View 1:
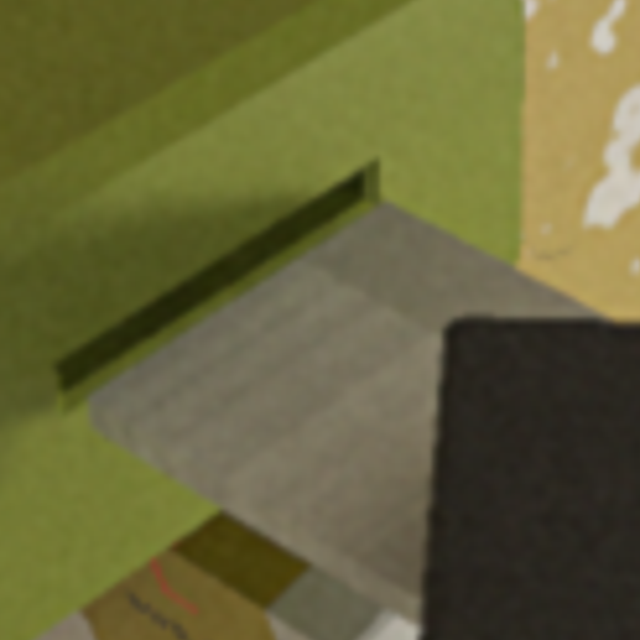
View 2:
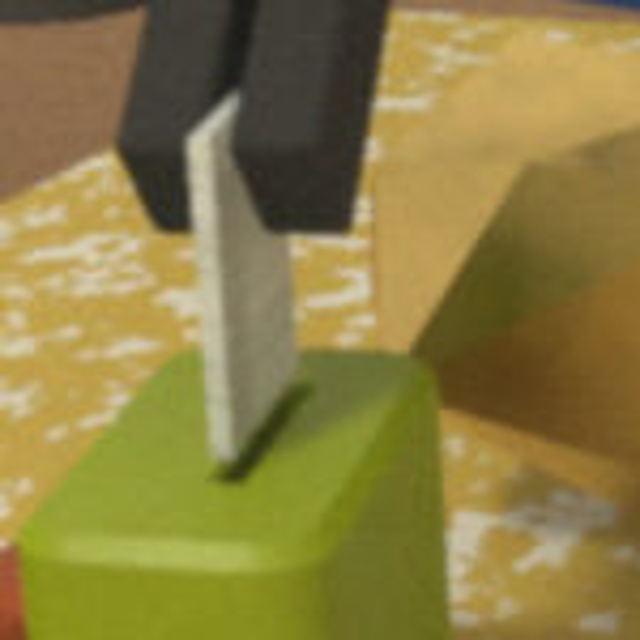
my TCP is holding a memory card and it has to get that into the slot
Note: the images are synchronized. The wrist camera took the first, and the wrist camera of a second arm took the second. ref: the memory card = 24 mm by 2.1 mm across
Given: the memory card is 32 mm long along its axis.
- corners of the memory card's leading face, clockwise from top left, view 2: (278, 369), (298, 370), (232, 461), (211, 460)
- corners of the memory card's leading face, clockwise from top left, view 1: (84, 396), (384, 199), (386, 228), (88, 426)
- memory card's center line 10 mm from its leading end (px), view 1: (370, 381)
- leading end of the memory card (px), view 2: (256, 413)
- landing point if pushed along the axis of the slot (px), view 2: (257, 429)
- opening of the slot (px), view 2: (263, 431)
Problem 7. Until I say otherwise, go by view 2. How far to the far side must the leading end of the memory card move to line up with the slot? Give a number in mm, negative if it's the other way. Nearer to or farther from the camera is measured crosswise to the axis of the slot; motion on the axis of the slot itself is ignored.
-0.7
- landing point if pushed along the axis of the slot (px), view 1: (220, 296)
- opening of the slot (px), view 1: (226, 282)
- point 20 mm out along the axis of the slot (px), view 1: (488, 433)
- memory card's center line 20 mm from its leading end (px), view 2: (243, 221)
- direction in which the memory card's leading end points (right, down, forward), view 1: [-0.76, -0.44, 0.48]
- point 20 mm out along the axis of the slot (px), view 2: (248, 239)
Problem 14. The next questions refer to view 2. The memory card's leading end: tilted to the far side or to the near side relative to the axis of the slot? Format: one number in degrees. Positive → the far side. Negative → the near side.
0
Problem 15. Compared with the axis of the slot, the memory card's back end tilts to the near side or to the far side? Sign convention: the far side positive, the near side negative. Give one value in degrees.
0
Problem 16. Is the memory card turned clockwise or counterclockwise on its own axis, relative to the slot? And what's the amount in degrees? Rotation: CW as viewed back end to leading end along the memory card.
0°
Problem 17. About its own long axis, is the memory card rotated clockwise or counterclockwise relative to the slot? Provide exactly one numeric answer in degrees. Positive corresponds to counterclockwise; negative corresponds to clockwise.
0
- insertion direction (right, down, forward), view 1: [-0.76, -0.45, 0.47]
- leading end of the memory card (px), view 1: (241, 308)
